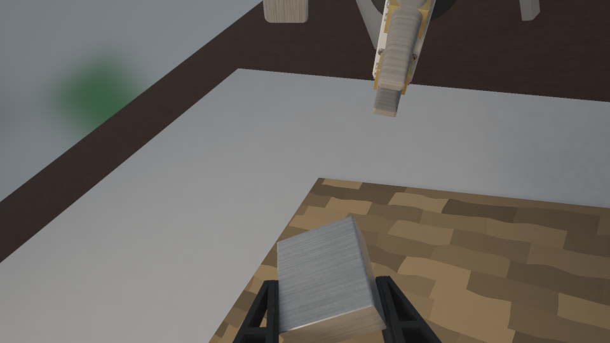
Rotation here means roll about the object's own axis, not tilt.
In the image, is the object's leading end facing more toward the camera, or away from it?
away
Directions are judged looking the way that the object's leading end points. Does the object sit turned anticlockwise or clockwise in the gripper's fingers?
anticlockwise
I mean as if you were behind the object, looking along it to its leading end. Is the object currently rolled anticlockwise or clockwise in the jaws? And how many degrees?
anticlockwise, 24°
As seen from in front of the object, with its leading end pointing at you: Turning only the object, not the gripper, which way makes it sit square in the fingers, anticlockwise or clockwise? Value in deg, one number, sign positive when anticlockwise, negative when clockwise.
24
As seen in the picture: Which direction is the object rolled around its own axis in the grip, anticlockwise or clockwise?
anticlockwise
